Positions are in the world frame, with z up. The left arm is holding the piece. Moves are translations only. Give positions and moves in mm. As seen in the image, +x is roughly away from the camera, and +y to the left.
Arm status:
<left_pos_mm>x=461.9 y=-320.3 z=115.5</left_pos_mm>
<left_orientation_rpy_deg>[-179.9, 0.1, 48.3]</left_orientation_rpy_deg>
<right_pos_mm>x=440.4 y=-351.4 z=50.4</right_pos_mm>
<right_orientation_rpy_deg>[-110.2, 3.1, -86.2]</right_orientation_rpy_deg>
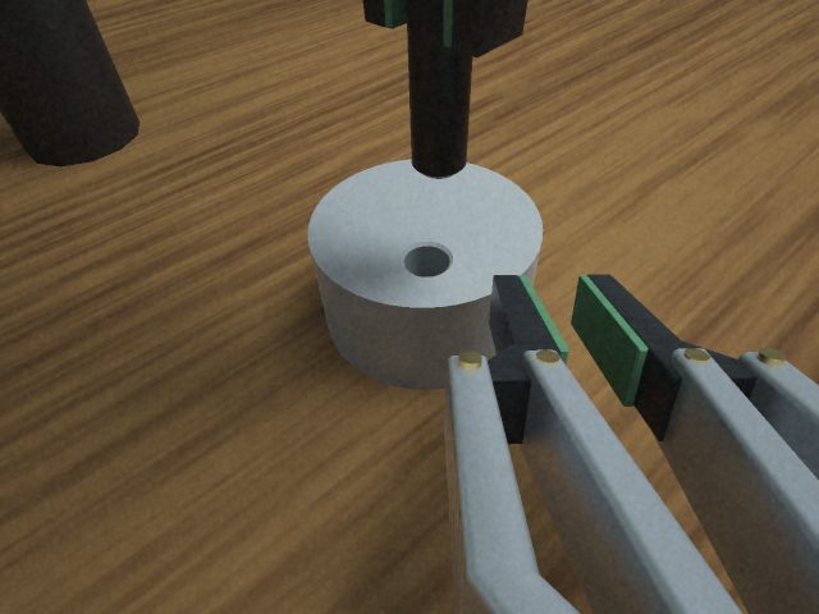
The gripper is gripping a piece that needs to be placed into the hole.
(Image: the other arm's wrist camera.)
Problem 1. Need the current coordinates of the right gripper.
x=440.4 y=-351.4 z=50.4
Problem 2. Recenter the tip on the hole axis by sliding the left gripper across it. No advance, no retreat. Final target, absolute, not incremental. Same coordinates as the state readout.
x=463.9 y=-316.6 z=115.5
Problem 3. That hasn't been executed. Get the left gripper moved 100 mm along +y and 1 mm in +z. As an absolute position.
x=461.9 y=-220.3 z=116.5
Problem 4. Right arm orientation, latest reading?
[-110.2, 3.1, -86.2]
